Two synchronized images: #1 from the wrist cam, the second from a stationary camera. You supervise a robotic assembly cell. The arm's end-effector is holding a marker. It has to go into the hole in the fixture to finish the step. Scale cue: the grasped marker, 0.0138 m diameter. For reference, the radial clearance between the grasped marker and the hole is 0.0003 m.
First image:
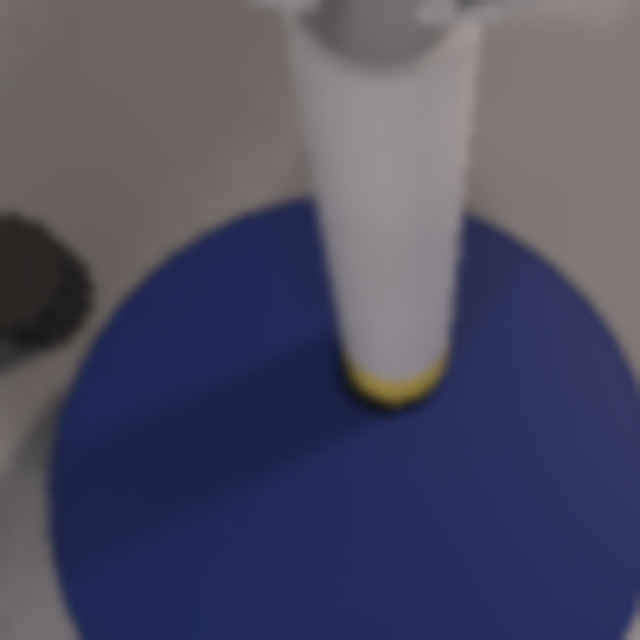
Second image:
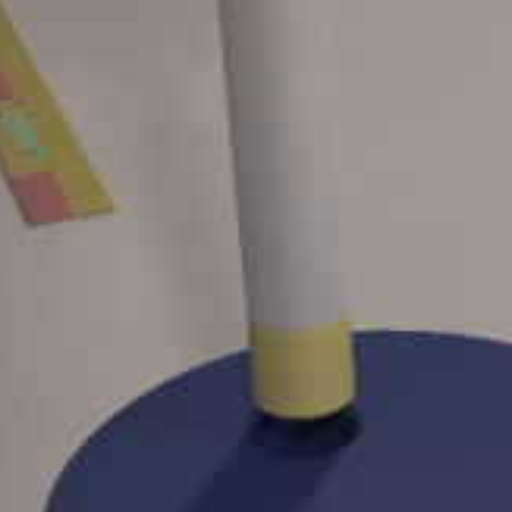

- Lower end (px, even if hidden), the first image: (396, 351)
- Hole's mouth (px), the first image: (389, 360)
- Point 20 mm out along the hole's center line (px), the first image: (381, 338)
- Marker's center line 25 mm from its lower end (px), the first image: (394, 309)
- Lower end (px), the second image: (304, 399)
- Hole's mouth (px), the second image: (303, 425)
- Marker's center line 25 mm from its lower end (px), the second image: (291, 233)
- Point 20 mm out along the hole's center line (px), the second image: (296, 299)
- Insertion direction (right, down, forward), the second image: [0.01, 0.87, 0.49]
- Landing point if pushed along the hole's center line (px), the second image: (306, 419)
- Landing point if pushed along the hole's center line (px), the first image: (397, 354)
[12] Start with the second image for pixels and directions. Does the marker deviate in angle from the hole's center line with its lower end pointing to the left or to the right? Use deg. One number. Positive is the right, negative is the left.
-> 1
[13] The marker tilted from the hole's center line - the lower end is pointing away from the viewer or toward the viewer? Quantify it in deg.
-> 4 degrees toward
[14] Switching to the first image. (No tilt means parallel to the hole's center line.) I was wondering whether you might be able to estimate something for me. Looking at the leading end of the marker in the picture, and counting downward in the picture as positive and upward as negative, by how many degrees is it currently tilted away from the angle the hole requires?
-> +4°
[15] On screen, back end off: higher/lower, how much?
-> Higher, 4°
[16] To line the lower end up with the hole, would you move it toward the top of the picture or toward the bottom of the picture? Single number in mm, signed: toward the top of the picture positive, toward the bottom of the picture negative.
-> -0.7
